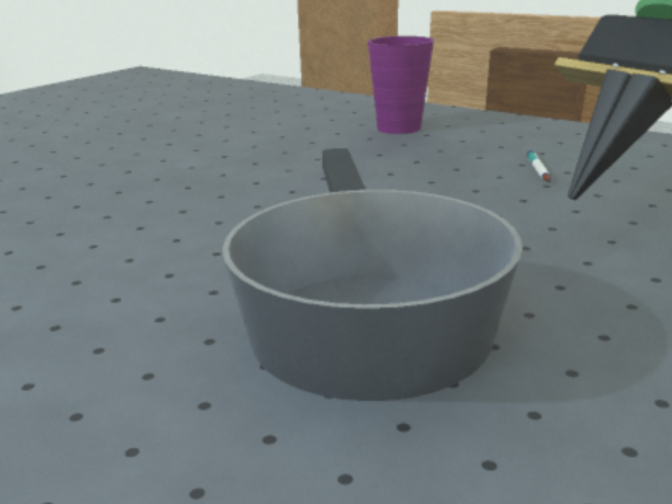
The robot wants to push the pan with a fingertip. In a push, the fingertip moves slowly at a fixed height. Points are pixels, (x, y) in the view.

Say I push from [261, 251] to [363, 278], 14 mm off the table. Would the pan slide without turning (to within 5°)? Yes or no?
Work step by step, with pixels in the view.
In the view, it goes mostly right.
The center of mass is at [368, 294]. Projected to the push's height, it's at [368, 305].
The push's line passes above the center of mass.
Pushing right, above the center of mass, turns it clockwise.
Answer: No
